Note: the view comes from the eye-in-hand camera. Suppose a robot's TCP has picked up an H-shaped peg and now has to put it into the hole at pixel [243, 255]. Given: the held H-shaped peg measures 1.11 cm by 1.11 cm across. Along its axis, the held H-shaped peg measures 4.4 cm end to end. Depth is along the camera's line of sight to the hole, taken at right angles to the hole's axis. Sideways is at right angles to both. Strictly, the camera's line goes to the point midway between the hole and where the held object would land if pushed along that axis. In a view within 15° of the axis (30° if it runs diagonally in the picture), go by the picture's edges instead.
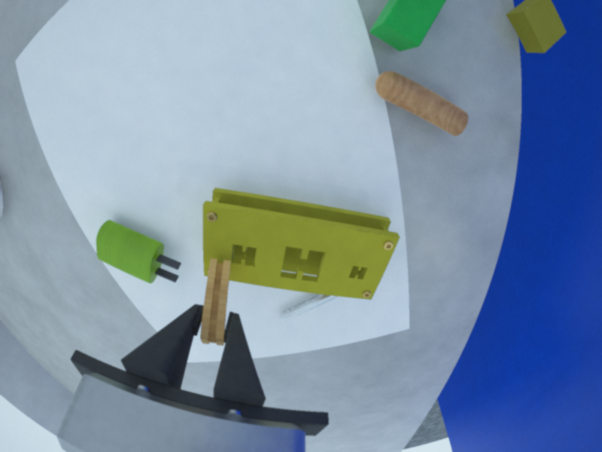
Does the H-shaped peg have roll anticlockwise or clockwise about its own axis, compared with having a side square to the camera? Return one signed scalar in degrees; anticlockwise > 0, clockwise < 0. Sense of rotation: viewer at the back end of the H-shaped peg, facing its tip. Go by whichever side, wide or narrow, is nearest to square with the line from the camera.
+3.8

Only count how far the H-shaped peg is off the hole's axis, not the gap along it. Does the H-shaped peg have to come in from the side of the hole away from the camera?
Yes

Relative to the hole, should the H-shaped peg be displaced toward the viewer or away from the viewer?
Toward the viewer

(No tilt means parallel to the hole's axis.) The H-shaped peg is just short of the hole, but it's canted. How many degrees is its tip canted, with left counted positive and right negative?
+10.7°

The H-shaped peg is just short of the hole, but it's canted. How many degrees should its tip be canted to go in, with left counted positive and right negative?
-10.7°

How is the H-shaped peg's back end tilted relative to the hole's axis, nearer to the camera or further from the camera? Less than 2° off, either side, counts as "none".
Further

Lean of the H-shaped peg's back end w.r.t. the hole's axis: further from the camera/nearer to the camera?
Further

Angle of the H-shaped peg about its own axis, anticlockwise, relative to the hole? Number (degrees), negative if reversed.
-3.2

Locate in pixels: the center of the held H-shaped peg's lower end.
(220, 264)

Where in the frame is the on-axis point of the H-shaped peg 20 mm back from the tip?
(216, 297)

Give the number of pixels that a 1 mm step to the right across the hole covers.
1.8

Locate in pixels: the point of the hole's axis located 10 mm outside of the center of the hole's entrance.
(240, 267)

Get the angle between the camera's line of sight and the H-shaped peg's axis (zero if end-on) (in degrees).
60.6

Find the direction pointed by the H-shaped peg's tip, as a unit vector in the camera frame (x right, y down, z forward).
[-0.05, -0.78, 0.62]

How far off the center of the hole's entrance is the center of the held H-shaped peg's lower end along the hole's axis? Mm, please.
3.5 mm

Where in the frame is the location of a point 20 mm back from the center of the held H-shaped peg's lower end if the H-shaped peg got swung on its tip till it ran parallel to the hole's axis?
(211, 288)

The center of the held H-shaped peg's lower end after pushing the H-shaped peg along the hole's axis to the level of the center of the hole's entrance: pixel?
(222, 260)
